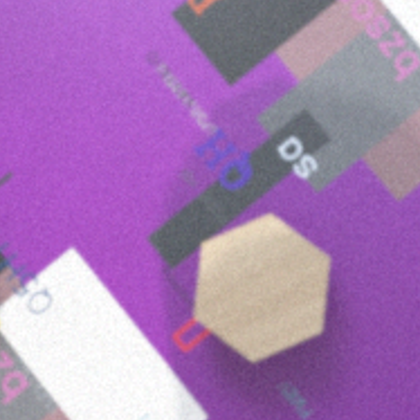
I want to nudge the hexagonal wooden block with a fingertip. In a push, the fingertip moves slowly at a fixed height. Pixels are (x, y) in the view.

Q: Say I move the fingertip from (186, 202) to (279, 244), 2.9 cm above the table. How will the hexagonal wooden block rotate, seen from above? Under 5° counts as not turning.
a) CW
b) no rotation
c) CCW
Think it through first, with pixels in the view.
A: In the view, it goes mostly right.
The center of mass is at (263, 286).
The push's line passes above the center of mass.
Pushing right, above the center of mass, turns it clockwise.
Answer: a
